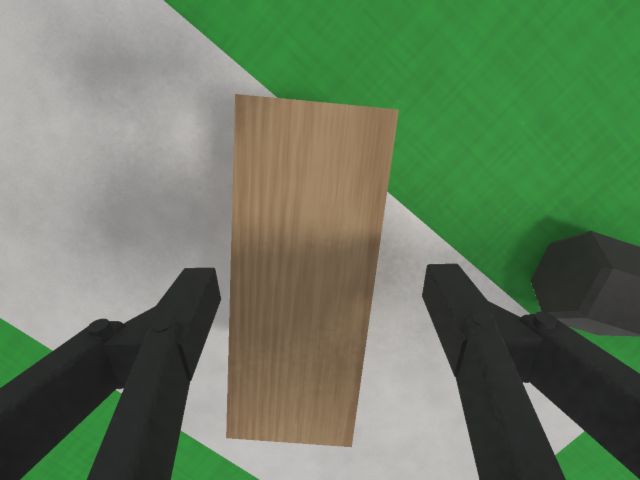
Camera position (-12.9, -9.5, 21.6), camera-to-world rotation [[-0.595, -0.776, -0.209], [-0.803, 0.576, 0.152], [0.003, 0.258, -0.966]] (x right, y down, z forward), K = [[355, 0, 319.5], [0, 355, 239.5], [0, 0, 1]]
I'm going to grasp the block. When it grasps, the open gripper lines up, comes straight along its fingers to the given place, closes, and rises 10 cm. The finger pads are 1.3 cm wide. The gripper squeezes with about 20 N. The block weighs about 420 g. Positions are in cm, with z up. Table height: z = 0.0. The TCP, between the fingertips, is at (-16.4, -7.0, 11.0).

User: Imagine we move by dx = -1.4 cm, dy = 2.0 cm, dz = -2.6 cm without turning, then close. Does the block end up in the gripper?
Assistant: Yes.
